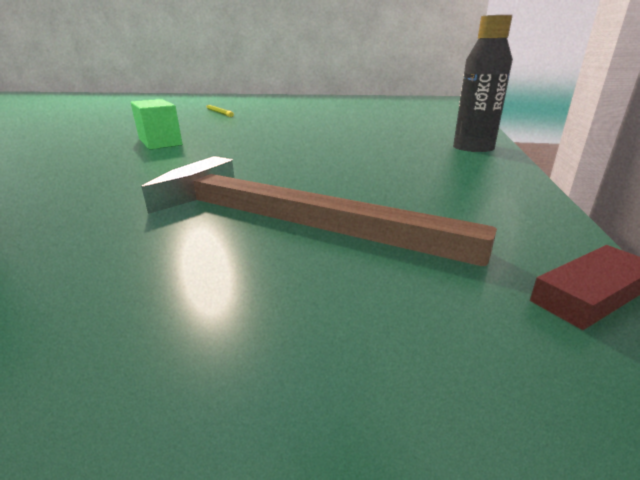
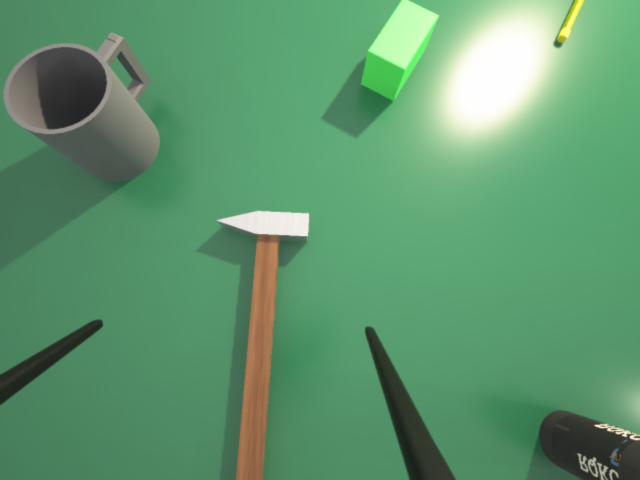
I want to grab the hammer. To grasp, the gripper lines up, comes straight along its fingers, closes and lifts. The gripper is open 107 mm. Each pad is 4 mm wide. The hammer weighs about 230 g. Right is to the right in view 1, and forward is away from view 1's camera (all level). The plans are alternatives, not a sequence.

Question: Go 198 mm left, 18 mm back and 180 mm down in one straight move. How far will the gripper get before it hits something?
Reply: About 211 mm

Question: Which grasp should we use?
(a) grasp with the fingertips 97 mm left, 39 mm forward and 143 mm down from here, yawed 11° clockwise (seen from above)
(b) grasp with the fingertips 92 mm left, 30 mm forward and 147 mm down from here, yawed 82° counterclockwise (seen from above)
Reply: (b)

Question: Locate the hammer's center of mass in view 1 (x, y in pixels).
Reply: (211, 184)
